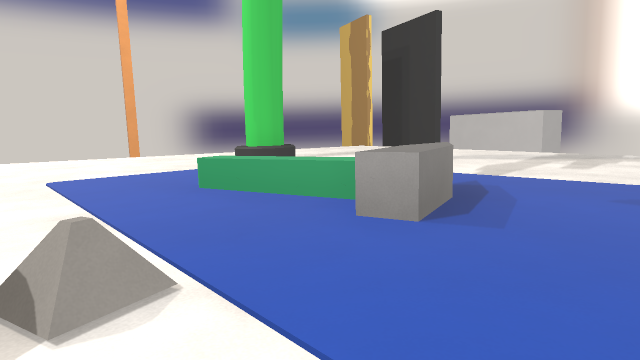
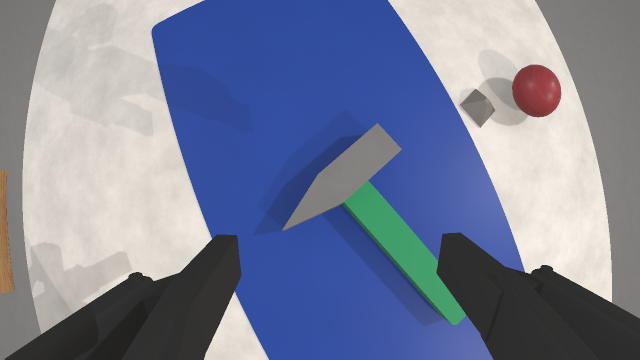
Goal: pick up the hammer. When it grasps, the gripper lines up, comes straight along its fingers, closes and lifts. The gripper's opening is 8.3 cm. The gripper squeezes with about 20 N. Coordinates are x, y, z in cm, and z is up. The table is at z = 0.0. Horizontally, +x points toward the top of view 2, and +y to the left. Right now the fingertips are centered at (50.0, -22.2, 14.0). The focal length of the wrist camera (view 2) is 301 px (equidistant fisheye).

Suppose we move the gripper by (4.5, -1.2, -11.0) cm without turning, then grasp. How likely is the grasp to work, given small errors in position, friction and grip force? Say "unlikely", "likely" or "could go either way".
unlikely

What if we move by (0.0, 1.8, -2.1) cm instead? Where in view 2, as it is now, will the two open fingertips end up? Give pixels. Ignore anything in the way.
(215, 250) and (388, 252)

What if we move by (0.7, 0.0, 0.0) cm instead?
(239, 240) and (439, 239)
